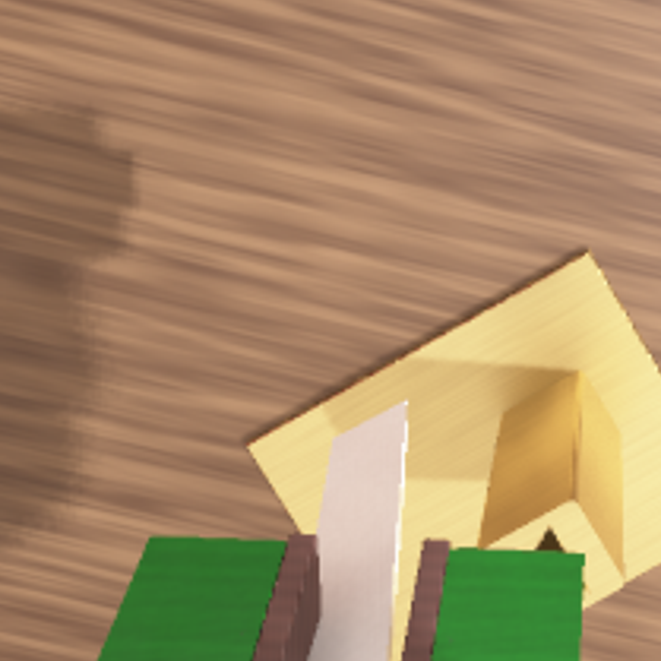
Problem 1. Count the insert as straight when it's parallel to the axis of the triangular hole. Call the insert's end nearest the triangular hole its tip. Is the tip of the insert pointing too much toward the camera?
Yes

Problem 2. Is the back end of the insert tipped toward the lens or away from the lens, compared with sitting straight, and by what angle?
Away from the lens, 4°

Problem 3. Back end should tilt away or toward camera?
toward

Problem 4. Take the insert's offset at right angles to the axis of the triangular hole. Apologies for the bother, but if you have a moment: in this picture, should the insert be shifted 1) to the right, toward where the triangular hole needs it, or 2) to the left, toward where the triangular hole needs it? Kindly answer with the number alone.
1

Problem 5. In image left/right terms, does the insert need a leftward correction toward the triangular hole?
No

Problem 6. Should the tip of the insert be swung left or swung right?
It should be swung right.

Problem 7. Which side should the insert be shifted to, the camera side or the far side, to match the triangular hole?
The far side, 29.3 mm.

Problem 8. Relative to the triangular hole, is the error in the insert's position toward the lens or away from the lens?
Toward the lens

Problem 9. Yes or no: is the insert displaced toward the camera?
Yes

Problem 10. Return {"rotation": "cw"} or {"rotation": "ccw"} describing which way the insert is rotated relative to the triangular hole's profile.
{"rotation": "cw"}
